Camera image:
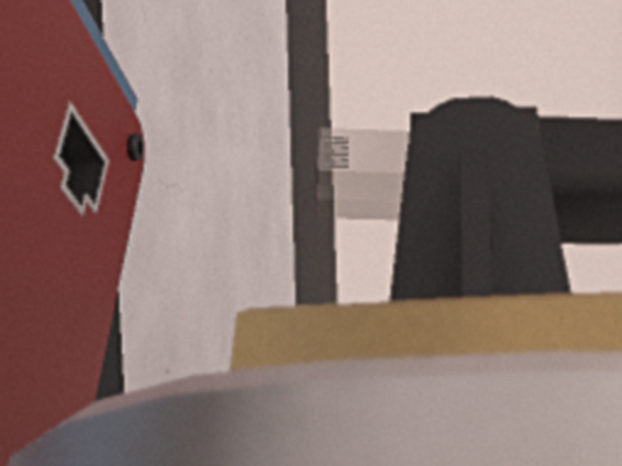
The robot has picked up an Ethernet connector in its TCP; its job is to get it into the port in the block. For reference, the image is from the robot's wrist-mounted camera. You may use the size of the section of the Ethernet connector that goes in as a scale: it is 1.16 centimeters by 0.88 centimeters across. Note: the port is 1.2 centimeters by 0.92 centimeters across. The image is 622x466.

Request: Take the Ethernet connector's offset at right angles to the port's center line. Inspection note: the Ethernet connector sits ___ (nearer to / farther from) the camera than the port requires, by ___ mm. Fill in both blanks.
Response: Farther from, 5.0 mm

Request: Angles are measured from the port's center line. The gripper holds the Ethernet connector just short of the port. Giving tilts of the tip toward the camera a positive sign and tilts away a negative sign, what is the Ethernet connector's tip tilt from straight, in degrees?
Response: +9°

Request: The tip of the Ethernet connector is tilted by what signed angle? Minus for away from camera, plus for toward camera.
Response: +9°

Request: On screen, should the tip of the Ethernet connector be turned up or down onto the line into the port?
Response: down

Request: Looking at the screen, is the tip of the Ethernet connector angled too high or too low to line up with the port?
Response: Too high

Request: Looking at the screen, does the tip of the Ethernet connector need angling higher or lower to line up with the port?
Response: Lower

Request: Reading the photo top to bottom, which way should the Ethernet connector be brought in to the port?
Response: Toward the top

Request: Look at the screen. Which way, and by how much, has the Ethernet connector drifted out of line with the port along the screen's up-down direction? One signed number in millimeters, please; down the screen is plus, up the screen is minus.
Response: +3.5 mm

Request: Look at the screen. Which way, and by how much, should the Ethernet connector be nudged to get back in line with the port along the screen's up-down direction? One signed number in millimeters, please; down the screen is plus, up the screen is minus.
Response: -3.5 mm
